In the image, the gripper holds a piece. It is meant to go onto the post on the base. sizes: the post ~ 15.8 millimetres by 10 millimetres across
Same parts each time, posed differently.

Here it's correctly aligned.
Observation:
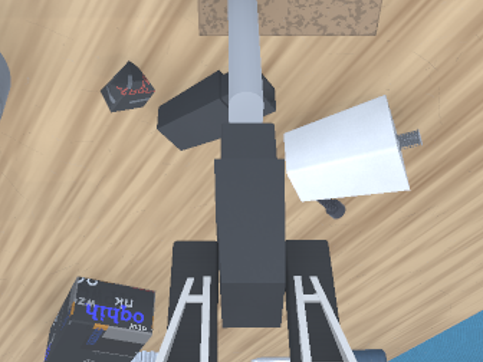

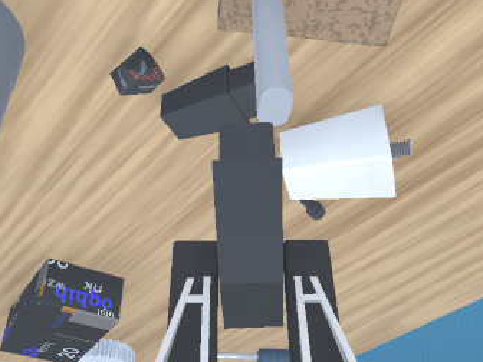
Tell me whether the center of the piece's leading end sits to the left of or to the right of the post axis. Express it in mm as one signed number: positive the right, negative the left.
-8.7
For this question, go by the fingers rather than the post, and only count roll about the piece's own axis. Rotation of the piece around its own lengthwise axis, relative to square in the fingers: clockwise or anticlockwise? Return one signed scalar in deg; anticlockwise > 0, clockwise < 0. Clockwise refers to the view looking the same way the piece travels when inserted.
+3
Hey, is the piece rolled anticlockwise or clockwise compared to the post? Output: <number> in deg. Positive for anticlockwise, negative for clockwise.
+10
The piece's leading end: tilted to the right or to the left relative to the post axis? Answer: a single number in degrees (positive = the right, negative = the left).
0
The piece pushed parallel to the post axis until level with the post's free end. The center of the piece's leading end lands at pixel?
(245,97)
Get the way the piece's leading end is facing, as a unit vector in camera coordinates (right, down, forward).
[-0.02, -0.69, 0.72]
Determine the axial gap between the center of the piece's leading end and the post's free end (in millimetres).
21.8

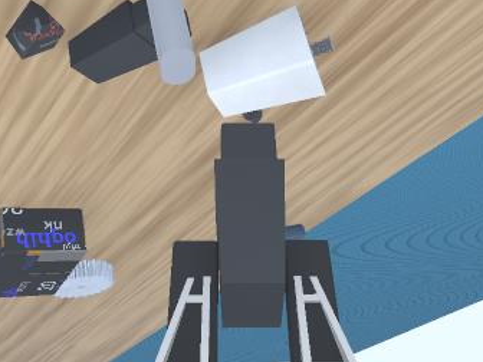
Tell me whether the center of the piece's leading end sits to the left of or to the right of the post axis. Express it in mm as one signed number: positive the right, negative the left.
+13.4
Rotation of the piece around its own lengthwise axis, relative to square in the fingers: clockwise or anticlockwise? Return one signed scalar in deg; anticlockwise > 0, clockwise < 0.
0
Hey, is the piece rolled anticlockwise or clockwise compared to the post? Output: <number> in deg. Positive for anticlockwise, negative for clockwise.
+1
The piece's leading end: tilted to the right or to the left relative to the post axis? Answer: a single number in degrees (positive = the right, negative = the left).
+10
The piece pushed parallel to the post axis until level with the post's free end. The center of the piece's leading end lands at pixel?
(226,70)
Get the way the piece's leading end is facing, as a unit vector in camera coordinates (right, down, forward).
[-0.02, -0.69, 0.72]
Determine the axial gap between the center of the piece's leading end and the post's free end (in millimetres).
28.8

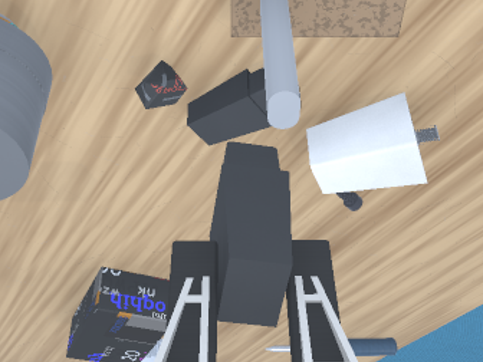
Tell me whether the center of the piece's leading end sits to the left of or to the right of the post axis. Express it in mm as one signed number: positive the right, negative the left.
-12.2
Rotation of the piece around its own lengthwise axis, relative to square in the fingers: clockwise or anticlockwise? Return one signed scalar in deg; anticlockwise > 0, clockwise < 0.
-9
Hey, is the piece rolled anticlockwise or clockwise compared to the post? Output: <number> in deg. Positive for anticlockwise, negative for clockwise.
-9
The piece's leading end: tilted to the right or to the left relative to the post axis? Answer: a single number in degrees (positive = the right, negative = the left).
-2
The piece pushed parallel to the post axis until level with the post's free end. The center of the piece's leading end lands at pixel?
(244,110)
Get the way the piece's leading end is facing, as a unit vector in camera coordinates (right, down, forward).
[-0.03, -0.48, 0.88]
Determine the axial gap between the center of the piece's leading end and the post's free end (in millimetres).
27.1

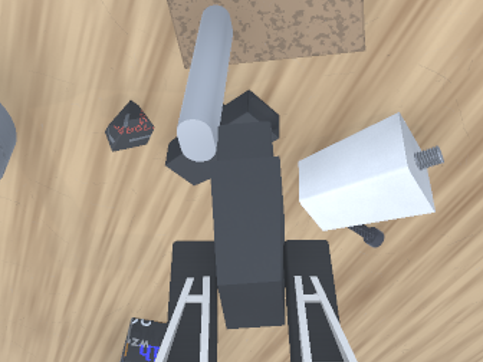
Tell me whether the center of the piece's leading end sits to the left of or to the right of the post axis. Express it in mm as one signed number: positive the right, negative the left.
+14.3
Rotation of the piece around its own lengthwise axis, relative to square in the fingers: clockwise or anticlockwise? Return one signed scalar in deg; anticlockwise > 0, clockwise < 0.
+6
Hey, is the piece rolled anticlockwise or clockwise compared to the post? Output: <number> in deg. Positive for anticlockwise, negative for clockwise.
-4
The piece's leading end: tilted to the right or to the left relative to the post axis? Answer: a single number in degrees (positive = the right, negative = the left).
-5
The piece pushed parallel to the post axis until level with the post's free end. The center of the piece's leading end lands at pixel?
(248,137)
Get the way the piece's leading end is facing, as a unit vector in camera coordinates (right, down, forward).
[-0.02, -0.69, 0.72]
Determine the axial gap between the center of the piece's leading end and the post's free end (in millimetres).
5.0

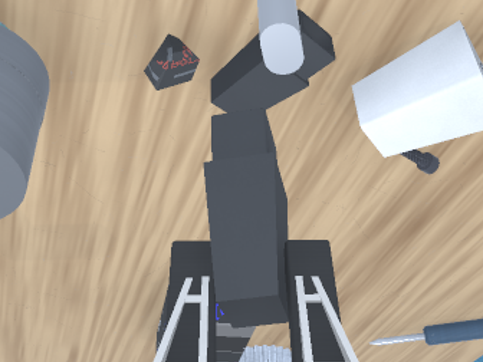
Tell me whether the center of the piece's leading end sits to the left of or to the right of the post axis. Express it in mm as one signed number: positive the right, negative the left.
-10.9
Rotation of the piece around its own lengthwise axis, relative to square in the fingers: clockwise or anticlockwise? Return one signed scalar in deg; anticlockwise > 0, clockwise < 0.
+12
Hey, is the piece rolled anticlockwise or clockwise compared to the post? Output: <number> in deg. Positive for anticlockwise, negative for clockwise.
-1
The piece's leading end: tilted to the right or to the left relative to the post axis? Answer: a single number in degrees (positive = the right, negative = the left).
0
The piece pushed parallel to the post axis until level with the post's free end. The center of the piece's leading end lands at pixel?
(244,116)
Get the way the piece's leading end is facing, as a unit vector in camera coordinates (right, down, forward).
[-0.04, -0.82, 0.57]
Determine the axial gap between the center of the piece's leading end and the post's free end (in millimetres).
6.6

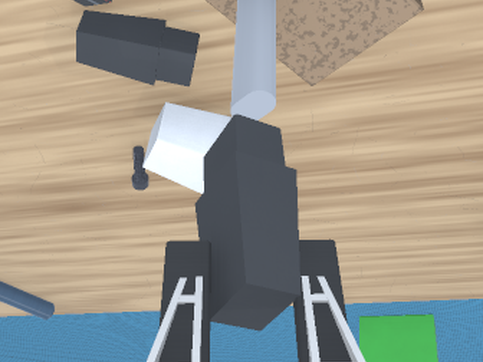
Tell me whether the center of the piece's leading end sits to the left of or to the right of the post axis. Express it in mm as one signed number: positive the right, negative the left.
-3.1
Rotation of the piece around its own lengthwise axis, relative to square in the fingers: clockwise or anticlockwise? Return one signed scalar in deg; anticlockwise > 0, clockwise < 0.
-27
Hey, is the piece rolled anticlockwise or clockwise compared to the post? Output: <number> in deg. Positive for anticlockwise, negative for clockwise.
+16
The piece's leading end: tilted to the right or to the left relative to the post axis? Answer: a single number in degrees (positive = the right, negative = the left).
-5
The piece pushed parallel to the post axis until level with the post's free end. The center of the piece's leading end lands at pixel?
(243,82)
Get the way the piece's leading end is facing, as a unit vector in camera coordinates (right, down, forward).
[-0.06, -0.74, 0.67]
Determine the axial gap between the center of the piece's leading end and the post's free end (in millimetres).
24.7

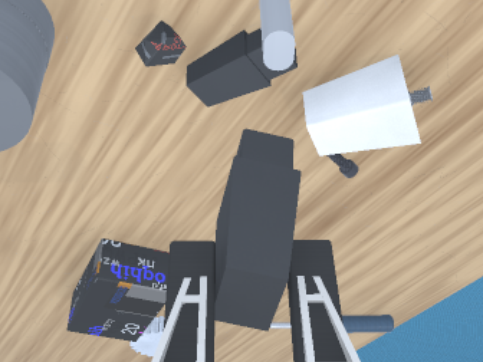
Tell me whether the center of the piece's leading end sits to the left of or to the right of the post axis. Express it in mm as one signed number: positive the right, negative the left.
-7.9
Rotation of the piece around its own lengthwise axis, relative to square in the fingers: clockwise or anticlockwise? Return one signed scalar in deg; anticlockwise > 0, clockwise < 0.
-12
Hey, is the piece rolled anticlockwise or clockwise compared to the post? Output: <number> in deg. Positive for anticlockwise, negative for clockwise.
-11
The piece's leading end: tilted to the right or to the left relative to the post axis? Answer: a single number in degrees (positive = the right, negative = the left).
+5
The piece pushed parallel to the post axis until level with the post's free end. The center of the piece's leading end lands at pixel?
(255,62)
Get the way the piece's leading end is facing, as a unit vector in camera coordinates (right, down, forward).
[0.08, -0.59, 0.80]
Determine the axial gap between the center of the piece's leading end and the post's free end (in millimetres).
45.1
